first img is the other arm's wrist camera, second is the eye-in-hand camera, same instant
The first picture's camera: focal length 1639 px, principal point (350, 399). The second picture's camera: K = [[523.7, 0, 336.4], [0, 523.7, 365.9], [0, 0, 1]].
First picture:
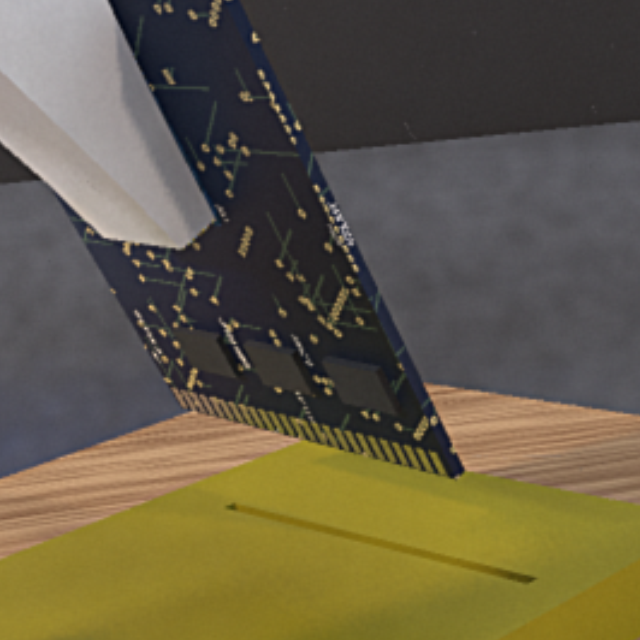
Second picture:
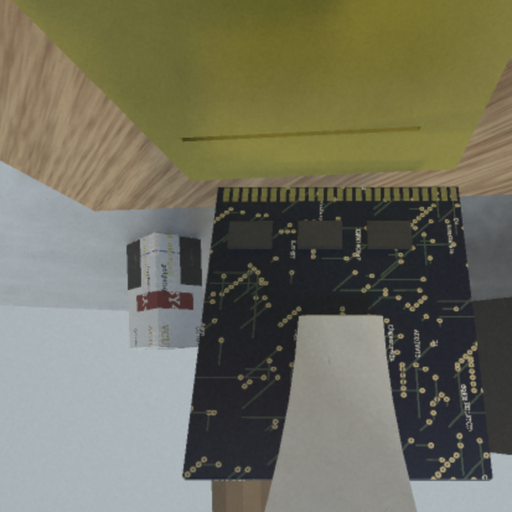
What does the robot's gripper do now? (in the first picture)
Tilt the gripped module's rear end 18° to the right and 18° further from the camera, pivoting on its leading end. Twist it 3° anticlockwise, as seen from its rear end. Move the gripped module 0.5 cm to the right and 0.6 cm nearer to the camera. Then guide it straight in.
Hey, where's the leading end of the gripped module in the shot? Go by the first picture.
(311, 437)
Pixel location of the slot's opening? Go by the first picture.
(367, 539)
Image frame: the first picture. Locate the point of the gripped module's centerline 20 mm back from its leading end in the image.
(243, 311)
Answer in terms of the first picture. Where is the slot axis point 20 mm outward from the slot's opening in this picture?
(350, 383)
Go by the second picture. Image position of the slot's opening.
(299, 134)
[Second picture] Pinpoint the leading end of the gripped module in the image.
(337, 189)
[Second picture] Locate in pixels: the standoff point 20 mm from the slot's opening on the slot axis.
(301, 227)
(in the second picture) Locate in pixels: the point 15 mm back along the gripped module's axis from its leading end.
(337, 246)
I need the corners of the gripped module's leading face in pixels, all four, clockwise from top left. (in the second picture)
(220, 186), (455, 186), (454, 191), (222, 192)
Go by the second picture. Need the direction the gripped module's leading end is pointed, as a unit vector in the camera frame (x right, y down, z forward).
[0.00, -0.91, 0.41]
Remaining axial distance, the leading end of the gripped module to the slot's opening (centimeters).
1.2 cm
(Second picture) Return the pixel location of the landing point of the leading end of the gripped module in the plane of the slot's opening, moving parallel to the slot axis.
(336, 132)
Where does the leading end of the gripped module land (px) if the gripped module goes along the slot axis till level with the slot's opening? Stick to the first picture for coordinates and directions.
(321, 528)
